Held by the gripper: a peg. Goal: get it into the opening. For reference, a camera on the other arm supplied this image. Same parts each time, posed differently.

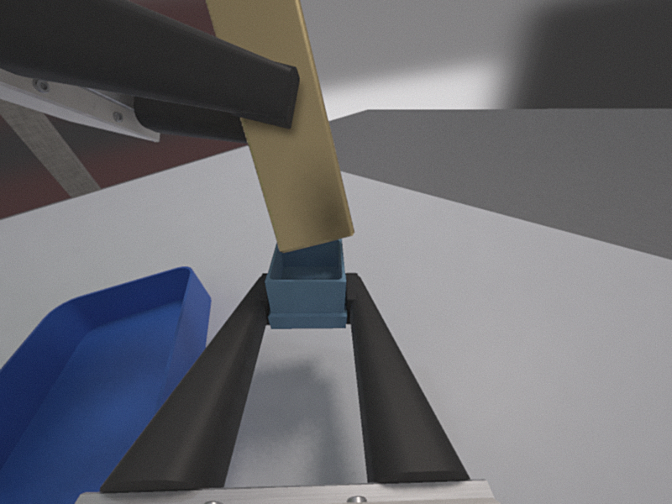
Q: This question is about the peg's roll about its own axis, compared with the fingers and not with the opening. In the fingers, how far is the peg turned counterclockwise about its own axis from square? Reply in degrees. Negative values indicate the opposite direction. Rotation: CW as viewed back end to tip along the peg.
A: 0

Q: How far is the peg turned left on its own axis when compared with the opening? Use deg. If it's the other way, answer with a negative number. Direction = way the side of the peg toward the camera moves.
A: 0

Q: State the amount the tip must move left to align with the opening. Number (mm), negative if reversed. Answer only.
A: 7
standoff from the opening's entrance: 11 mm

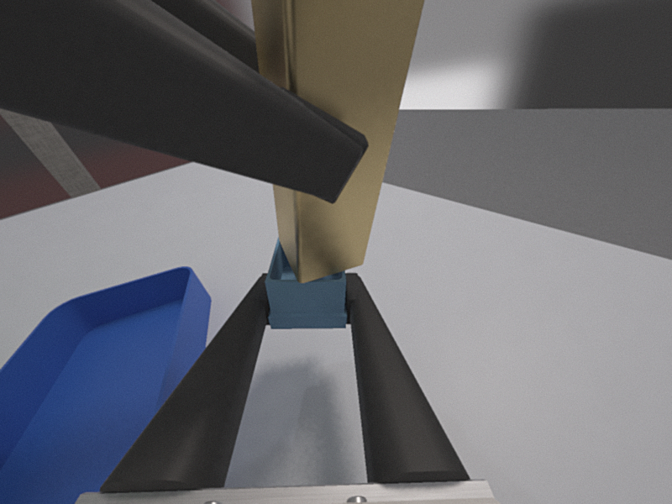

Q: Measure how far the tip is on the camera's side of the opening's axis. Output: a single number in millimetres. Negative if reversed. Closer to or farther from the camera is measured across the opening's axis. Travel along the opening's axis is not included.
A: 1

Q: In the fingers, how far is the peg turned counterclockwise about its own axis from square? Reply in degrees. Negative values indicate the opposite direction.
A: 22

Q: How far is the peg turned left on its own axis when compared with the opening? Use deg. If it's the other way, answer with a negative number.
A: -23

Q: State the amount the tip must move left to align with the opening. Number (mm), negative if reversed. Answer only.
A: 6
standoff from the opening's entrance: 4 mm

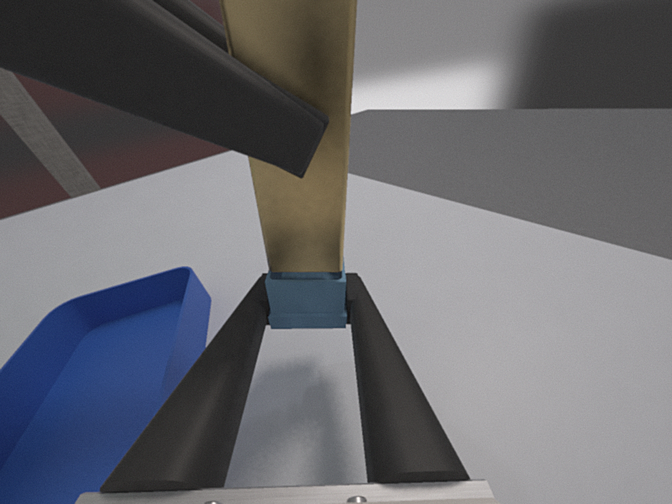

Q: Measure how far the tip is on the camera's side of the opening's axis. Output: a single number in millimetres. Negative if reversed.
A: 0

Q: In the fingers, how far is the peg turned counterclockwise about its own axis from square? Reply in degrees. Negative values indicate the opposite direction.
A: 0

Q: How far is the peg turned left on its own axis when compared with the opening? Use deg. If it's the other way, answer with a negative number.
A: 0

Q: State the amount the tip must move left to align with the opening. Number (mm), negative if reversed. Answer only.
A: 0
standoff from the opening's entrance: 4 mm

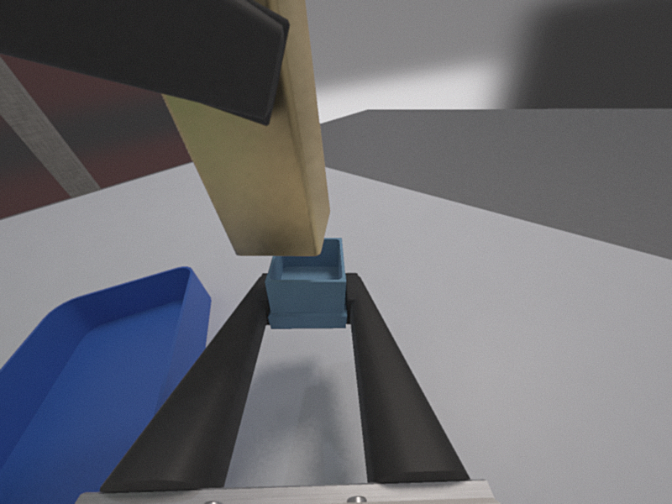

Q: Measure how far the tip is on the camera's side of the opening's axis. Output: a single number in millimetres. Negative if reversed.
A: 9

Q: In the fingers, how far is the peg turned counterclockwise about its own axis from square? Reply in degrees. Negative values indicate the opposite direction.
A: -23

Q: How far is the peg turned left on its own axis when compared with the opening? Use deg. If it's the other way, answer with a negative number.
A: 8

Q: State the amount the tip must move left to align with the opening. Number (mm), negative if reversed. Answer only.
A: -9
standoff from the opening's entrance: 22 mm

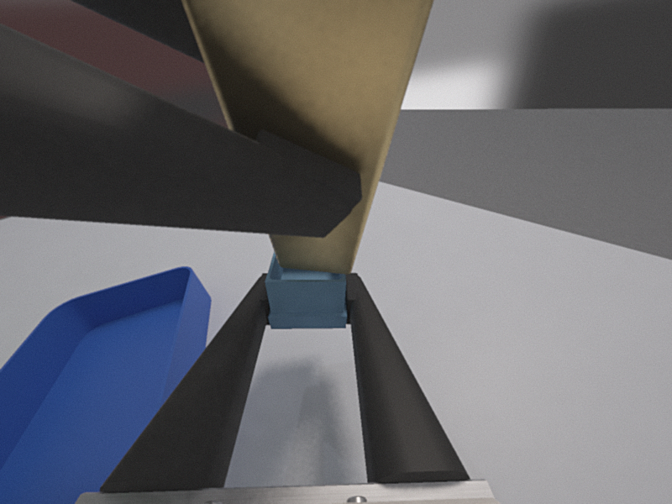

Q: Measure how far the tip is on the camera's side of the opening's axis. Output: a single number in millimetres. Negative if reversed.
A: 1

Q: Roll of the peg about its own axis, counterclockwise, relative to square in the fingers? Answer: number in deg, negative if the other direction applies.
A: -6

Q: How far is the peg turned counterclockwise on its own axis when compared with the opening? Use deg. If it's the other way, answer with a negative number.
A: -6

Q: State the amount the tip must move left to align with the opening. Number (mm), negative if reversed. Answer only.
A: 6
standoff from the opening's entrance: 11 mm

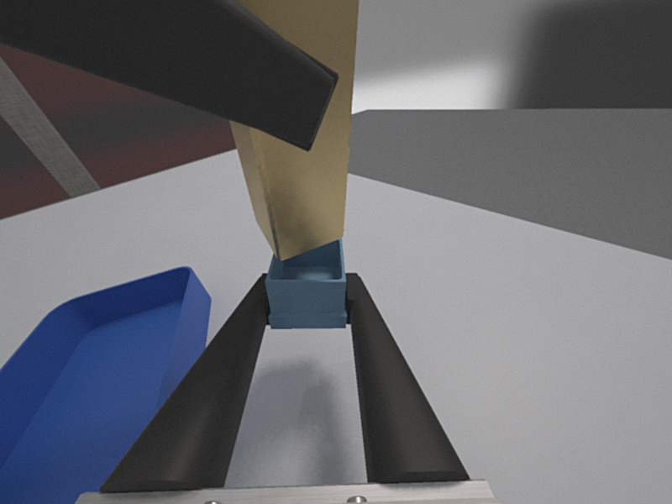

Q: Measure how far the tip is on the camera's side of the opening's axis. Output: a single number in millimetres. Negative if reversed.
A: -6

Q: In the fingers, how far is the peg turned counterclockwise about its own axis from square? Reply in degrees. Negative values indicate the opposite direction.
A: 14

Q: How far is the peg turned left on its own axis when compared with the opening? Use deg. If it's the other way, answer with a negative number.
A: -29

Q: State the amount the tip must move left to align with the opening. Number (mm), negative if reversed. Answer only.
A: -4
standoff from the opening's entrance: 14 mm
